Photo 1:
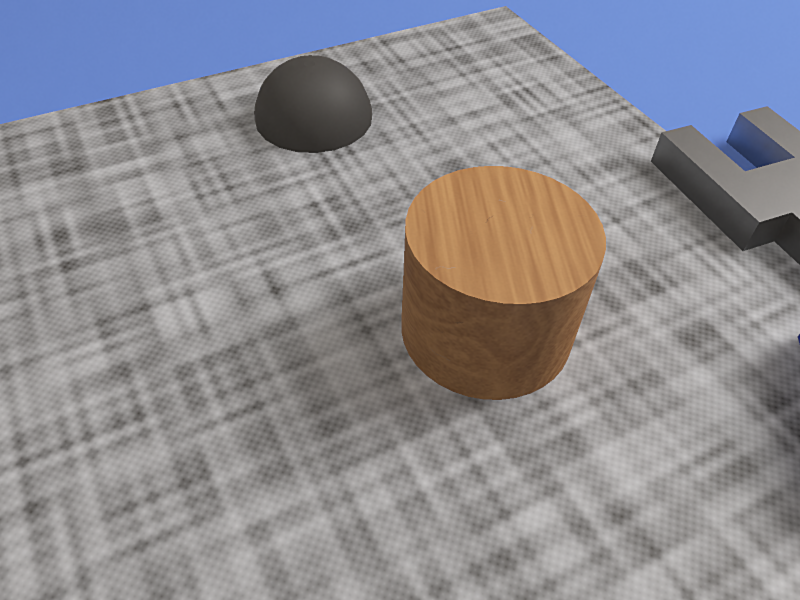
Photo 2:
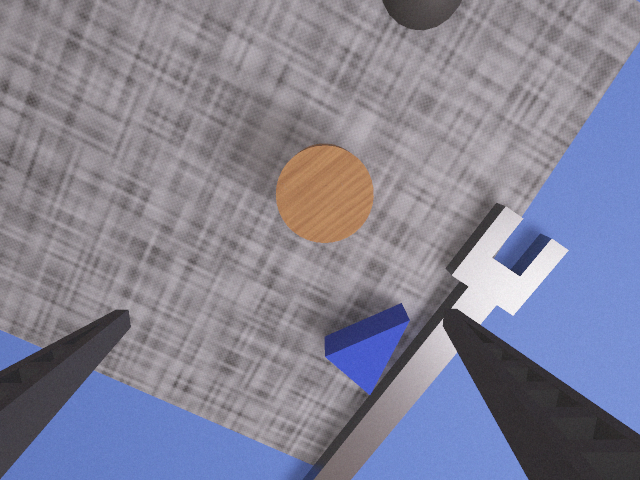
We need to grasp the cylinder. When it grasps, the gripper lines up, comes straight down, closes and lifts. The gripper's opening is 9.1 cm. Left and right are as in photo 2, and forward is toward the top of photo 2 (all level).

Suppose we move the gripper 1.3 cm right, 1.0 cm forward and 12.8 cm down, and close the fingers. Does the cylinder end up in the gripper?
Yes.
